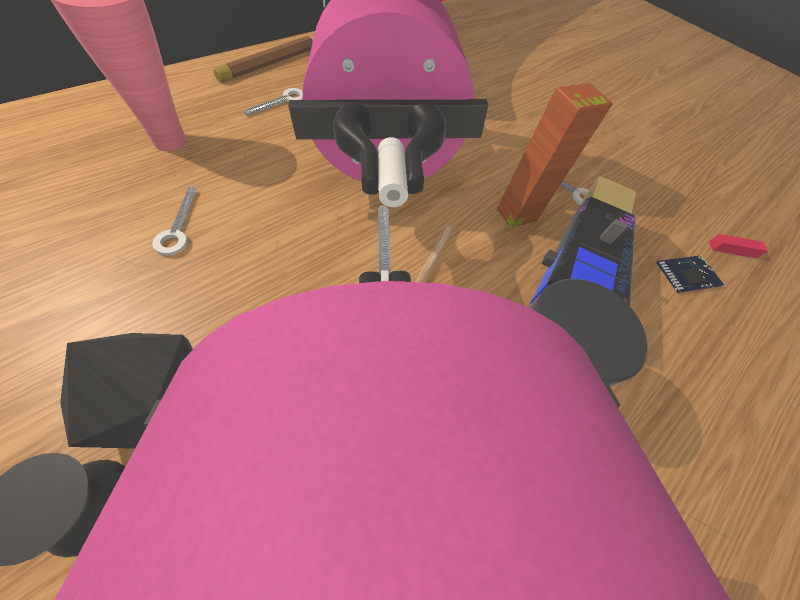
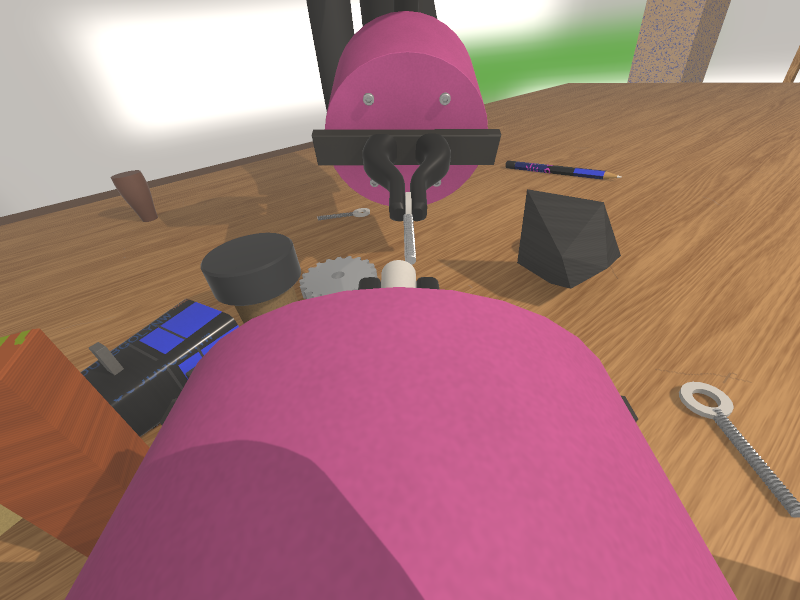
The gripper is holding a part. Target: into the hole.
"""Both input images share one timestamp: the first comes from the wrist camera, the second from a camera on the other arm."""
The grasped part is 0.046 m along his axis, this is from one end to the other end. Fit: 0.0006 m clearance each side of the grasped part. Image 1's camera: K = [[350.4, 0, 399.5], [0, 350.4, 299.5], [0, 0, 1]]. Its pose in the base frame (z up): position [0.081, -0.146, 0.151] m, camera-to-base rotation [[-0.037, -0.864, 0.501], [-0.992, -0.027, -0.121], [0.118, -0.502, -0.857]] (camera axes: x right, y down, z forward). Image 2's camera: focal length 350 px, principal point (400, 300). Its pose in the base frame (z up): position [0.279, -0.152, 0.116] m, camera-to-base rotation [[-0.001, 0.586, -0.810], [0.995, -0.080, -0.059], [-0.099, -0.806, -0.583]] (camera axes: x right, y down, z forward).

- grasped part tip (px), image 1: (383, 209)
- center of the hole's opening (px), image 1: (393, 195)
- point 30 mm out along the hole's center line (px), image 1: (396, 255)
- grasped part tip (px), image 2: (410, 260)
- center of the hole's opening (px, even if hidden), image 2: (398, 274)
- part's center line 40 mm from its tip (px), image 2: (407, 208)
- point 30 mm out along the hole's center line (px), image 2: (398, 229)
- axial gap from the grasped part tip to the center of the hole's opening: 7.8 mm
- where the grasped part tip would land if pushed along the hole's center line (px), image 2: (411, 273)
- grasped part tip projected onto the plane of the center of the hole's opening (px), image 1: (382, 195)
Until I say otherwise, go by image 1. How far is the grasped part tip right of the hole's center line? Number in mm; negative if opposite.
-4.1
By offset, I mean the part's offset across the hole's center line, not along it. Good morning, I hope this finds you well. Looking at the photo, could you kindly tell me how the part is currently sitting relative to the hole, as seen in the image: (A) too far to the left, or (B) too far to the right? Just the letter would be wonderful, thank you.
A
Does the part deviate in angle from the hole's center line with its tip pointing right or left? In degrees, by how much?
0°
